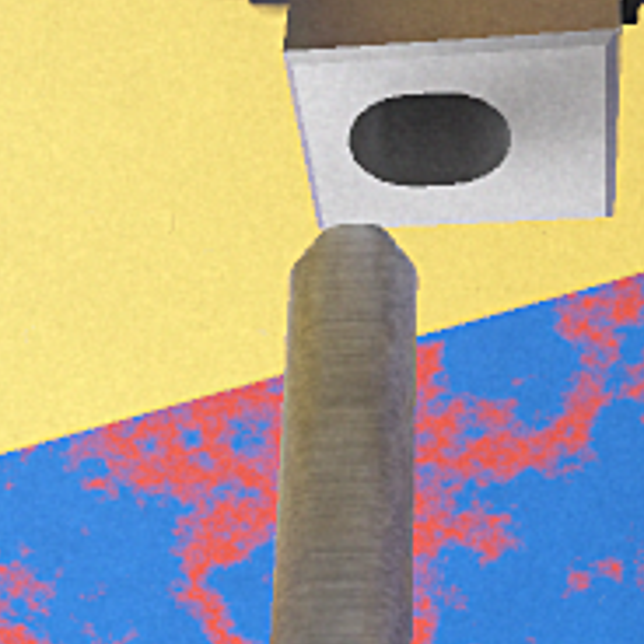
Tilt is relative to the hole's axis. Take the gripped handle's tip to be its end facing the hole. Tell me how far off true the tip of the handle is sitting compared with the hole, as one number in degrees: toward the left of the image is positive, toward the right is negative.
3.2°
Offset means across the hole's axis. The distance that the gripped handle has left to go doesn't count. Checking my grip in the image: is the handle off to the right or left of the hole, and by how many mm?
Left, 5.8 mm
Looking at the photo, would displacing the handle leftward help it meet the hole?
No
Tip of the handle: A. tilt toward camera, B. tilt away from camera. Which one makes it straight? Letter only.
A
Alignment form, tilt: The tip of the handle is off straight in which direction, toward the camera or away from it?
The tip is off straight by 3.1° away from the camera.
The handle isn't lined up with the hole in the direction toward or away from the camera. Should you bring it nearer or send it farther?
Nearer
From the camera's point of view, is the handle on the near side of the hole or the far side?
The far side.
